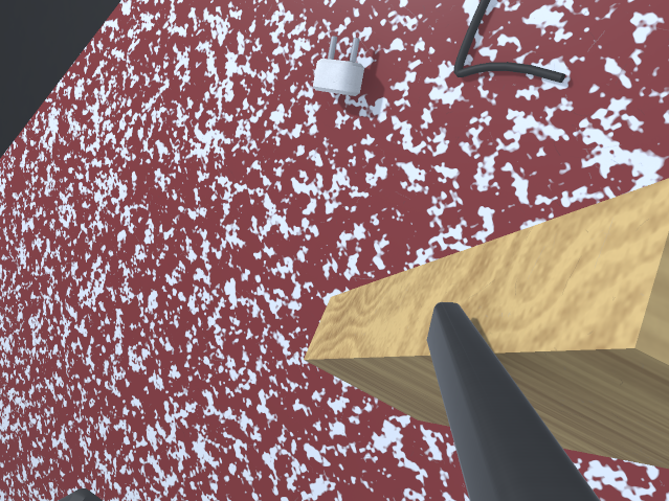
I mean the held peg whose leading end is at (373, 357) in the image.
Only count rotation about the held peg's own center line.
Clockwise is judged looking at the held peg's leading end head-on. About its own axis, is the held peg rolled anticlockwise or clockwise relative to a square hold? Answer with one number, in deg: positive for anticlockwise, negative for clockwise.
26.8
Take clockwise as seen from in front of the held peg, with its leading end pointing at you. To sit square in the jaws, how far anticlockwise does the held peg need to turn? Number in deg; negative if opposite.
-26.8
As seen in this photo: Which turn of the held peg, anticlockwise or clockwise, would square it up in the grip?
Anticlockwise
